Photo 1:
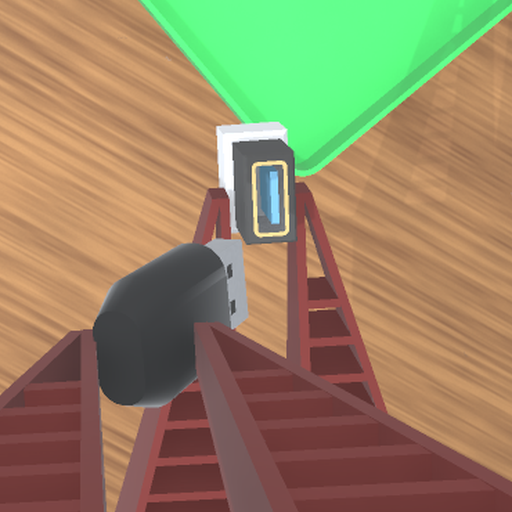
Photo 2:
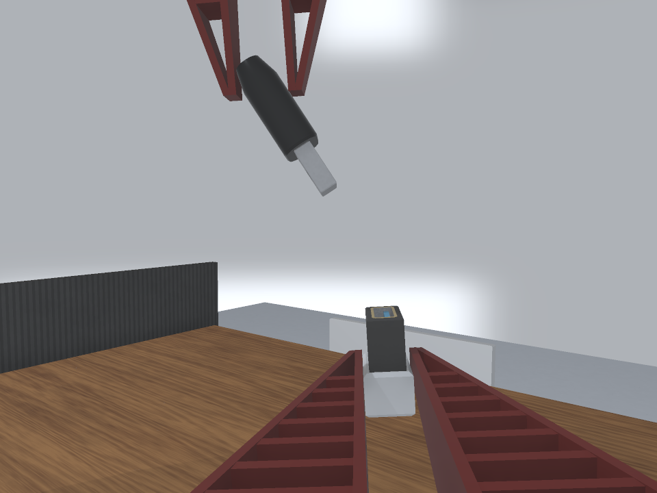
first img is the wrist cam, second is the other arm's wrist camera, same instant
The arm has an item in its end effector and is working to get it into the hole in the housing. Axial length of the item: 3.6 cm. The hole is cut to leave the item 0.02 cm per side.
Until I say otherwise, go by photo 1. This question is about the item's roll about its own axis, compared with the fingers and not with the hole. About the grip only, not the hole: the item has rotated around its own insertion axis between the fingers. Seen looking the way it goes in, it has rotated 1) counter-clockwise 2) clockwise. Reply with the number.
1
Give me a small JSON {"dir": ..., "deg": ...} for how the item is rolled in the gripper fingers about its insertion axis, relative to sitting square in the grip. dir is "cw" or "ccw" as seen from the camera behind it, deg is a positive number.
{"dir": "ccw", "deg": 2}
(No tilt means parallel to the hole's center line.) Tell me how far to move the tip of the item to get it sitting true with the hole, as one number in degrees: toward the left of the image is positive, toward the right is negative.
30°
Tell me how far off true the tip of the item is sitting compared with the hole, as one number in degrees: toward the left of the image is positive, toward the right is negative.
-30°
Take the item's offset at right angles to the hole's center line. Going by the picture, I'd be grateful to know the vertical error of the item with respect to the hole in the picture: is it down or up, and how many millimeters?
Down, 4.5 mm
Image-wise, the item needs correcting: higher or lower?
Higher
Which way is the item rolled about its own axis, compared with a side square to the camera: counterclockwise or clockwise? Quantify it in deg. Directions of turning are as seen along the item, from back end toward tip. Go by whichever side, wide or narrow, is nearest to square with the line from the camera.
35° clockwise
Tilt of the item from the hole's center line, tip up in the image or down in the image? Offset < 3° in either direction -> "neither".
neither
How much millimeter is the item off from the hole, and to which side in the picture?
11.4 mm to the left
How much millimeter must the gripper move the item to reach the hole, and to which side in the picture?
11.4 mm to the right
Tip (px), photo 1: [231, 277]
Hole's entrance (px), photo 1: [270, 199]
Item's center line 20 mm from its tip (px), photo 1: [175, 318]
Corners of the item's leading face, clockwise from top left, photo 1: [213, 238], [242, 239], [249, 317], [220, 315]
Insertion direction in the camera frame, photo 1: [0.04, -0.19, 0.98]
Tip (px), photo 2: [329, 190]
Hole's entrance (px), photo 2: [383, 312]
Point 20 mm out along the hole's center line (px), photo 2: [379, 234]
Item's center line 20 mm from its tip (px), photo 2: [285, 122]
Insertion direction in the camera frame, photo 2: [0.06, 1.00, 0.07]
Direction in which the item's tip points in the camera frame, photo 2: [0.55, 0.84, 0.00]
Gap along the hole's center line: 31.9 mm
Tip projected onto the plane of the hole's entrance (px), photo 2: [337, 317]
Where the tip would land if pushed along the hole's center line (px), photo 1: [205, 222]
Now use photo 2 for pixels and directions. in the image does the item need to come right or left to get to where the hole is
right
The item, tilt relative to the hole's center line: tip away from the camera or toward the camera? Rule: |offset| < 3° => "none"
none
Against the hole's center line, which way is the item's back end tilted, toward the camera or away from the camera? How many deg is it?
2° away
